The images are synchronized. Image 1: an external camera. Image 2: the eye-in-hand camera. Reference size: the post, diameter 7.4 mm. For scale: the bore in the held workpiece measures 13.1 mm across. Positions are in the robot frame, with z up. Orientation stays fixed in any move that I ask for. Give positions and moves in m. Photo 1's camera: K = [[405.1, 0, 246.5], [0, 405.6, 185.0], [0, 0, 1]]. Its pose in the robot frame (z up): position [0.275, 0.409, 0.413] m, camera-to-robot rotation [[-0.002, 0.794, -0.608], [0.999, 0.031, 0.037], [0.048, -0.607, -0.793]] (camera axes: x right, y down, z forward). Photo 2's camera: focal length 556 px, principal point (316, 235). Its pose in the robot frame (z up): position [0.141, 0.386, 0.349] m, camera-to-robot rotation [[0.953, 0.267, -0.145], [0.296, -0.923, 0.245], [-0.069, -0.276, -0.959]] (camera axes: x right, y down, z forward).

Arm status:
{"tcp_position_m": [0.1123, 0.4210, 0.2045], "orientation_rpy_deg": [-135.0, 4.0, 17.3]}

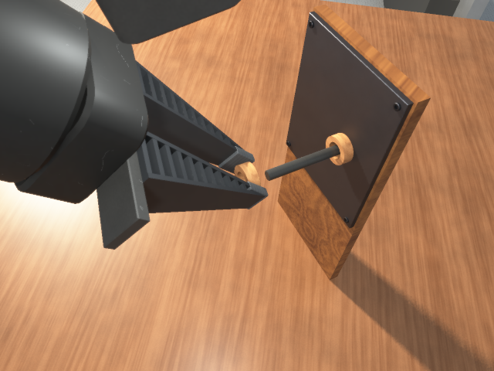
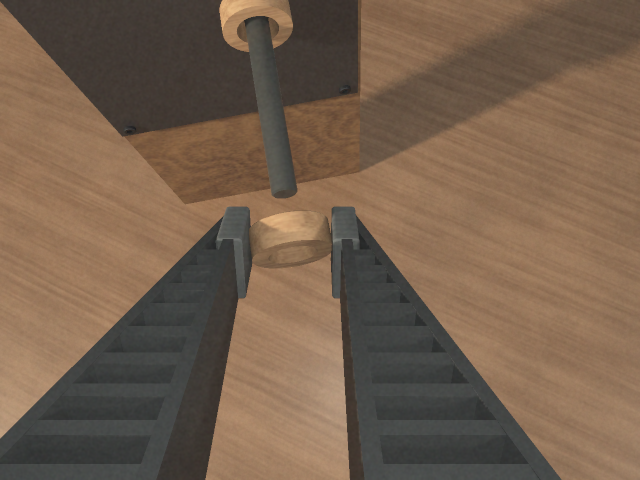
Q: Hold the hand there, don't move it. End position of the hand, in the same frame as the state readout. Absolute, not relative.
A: [0.1123, 0.4210, 0.2045]
